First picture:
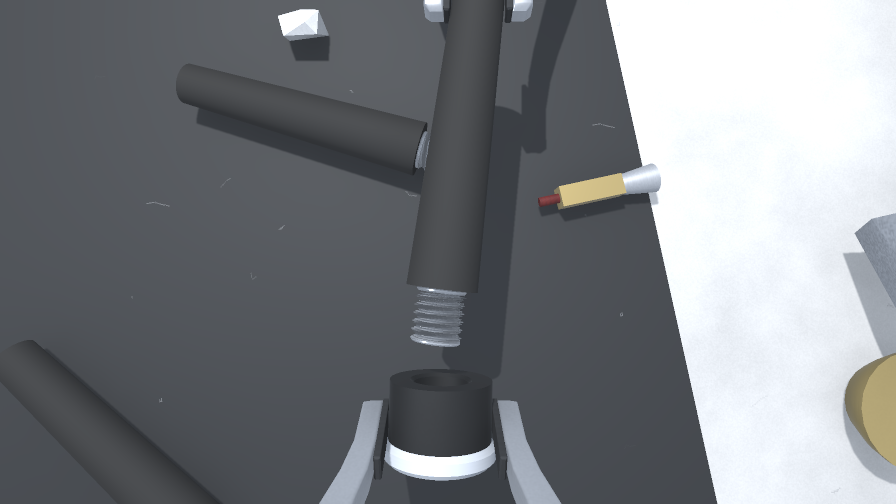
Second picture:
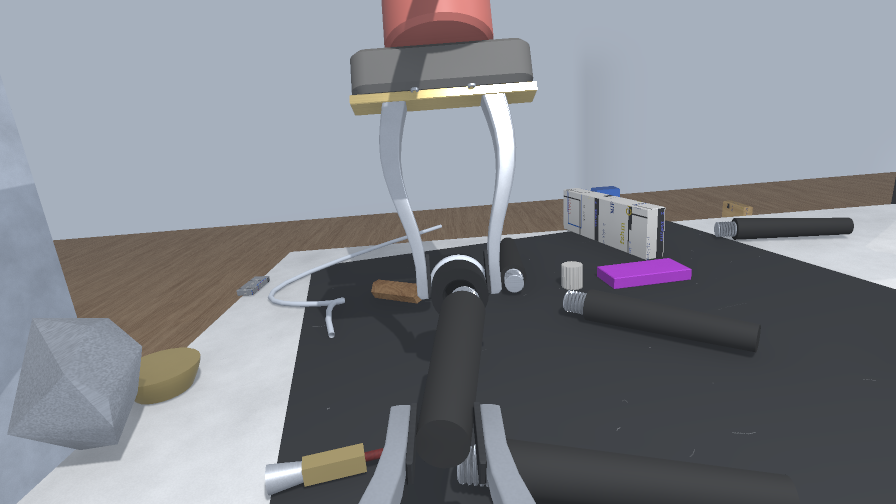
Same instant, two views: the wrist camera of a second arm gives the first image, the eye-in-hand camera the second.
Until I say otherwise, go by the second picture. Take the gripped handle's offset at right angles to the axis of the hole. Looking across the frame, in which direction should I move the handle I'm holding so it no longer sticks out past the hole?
To the left.
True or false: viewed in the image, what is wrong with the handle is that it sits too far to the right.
True
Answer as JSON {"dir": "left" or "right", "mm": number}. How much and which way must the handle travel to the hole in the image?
{"dir": "left", "mm": 2.2}
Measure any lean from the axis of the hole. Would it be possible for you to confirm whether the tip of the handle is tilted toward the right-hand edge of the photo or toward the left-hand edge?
It is tilted toward the right-hand edge.
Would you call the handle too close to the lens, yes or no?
Yes
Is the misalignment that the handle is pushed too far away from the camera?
No
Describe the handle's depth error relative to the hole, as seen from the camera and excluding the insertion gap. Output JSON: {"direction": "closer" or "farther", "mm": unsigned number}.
{"direction": "closer", "mm": 1.8}
